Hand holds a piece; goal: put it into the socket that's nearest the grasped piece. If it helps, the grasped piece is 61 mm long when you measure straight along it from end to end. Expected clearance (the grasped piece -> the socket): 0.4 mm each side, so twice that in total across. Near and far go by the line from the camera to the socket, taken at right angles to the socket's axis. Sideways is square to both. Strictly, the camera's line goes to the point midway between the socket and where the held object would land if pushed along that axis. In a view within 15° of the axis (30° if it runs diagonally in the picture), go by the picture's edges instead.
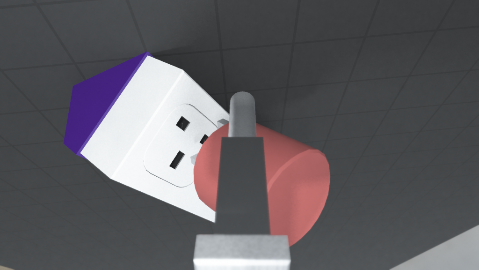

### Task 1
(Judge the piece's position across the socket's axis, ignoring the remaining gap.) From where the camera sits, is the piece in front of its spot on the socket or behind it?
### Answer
behind

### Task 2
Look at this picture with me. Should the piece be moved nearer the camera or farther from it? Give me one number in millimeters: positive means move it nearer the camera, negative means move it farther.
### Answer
+5 mm

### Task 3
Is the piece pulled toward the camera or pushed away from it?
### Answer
pushed

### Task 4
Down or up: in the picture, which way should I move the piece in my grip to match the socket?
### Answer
down

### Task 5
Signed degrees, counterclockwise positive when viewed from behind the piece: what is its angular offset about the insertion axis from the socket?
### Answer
-38

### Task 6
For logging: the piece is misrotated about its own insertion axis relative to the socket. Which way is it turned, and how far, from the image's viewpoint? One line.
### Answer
clockwise 38 degrees

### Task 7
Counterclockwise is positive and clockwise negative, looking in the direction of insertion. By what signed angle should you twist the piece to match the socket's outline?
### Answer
+38°

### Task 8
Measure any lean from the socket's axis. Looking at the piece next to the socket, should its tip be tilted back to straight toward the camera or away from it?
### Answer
Its tip should be tilted back toward the camera.

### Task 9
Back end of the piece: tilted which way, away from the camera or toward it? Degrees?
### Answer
Toward the camera, 7°

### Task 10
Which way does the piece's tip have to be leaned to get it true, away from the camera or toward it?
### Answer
Toward
